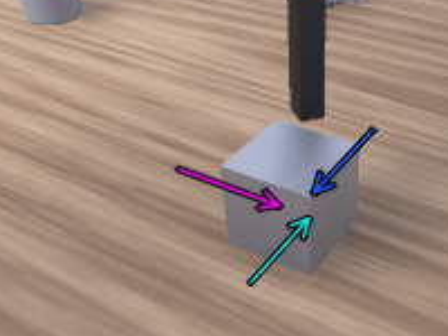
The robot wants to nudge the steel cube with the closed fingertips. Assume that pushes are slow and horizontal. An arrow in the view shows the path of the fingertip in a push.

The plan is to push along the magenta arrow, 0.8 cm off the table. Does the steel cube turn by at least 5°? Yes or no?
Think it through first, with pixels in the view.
The push goes from (178, 169) to (278, 205).
In the view, it goes mostly right.
The center of mass is at (292, 195). Projected to the push's height, it's at (293, 211).
The push's line passes through the center of mass.
Pushing right, through the center of mass, slides it with almost no turn.
Answer: No
